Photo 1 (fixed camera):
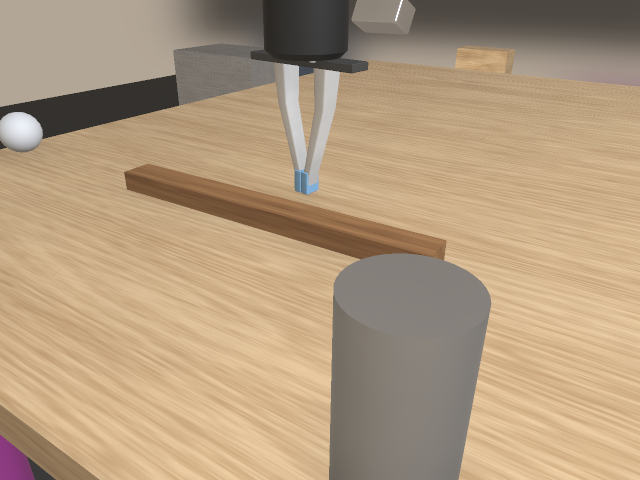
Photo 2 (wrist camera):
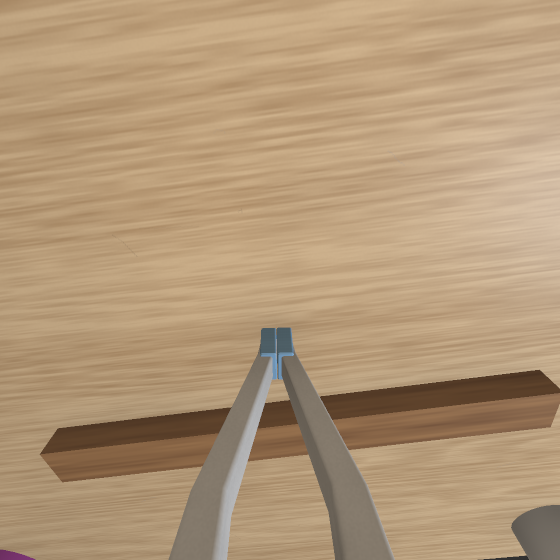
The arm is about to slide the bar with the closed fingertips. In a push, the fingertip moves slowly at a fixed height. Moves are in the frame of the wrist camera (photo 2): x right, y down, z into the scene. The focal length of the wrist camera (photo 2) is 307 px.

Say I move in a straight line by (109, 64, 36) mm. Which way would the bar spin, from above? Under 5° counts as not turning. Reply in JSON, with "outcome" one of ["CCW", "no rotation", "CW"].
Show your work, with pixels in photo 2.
The push goes from (276, 340) to (460, 435).
In photo 2, it goes mostly right.
The center of mass is at (293, 427). Projected to the push's height, it's at (293, 422).
The push's line passes above the center of mass.
Pushing right, above the center of mass, turns it clockwise.
Answer: {"outcome": "CW"}
